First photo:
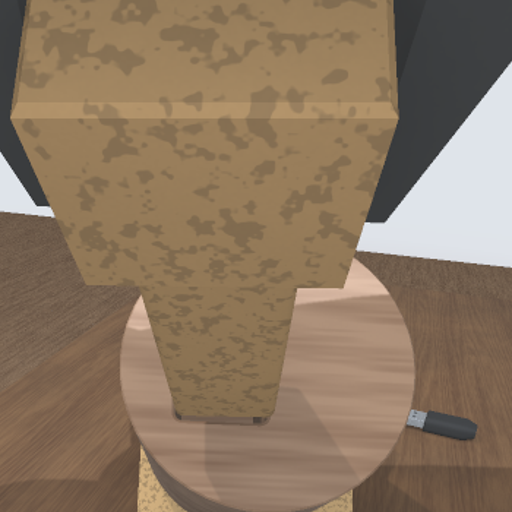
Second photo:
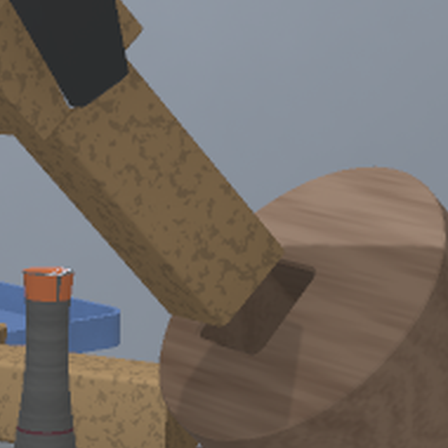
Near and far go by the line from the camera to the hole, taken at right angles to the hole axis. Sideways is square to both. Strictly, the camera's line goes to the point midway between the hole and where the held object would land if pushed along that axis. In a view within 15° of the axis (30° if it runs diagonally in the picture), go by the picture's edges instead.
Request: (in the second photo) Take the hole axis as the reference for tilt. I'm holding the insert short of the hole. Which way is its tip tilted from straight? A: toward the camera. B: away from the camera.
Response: A

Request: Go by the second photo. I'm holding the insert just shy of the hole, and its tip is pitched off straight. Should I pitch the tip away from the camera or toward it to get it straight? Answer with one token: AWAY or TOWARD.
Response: AWAY

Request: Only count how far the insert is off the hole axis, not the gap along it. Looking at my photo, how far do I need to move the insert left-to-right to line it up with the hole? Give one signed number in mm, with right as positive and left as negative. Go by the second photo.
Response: +1.8 mm

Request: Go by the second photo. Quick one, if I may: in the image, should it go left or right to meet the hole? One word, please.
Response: right

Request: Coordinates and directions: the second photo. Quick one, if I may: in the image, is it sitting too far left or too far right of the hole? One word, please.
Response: left

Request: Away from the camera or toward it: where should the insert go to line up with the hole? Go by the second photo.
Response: Away from it

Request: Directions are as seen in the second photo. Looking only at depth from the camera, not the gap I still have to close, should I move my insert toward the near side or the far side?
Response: Toward the far side.
